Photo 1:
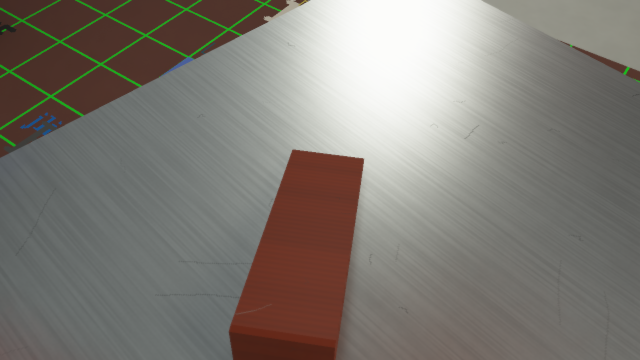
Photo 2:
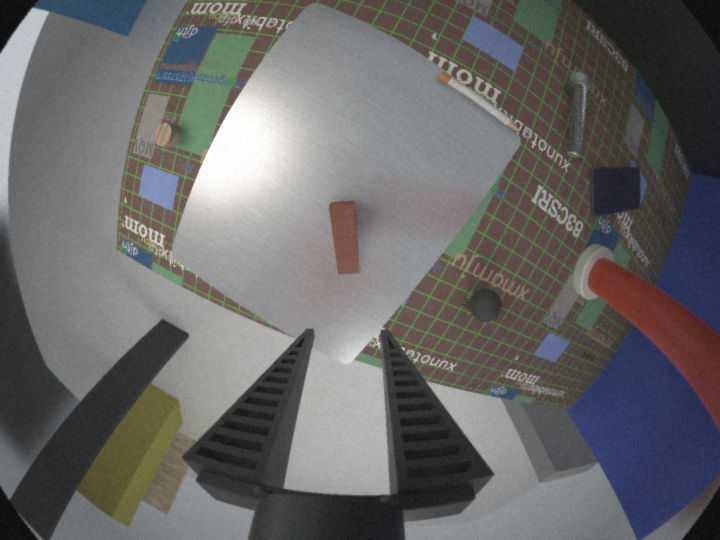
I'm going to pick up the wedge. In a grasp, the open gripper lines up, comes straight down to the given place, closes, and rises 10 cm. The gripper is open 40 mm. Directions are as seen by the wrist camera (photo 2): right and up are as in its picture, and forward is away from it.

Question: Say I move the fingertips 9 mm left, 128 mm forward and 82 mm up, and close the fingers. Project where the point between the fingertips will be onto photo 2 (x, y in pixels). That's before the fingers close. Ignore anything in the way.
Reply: (344, 229)

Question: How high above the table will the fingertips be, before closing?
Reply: 13 mm

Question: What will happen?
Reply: It's held firmly, and lifts cleanly.
